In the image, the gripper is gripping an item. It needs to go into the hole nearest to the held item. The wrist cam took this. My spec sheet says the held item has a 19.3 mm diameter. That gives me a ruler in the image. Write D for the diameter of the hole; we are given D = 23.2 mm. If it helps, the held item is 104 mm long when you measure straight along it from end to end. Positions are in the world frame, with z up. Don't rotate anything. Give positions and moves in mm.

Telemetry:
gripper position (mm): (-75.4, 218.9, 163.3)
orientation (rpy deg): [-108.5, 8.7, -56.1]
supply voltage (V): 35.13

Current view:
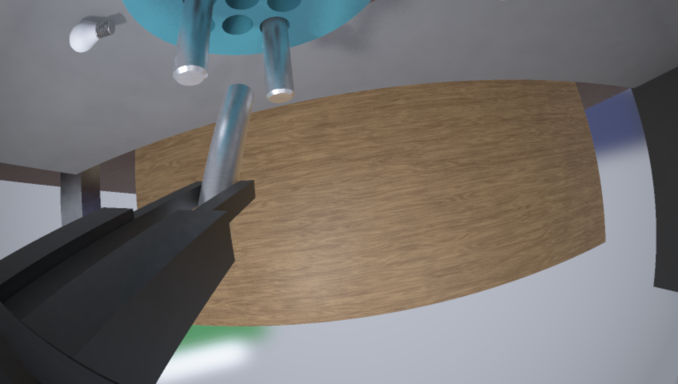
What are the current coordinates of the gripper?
(-75.4, 218.9, 163.3)
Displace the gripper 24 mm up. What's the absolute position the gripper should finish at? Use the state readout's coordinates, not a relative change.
(-75.4, 218.9, 187.3)
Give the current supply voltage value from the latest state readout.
35.13 V
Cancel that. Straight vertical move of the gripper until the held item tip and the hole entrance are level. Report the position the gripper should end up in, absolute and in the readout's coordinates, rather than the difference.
(-75.4, 218.9, 105.0)
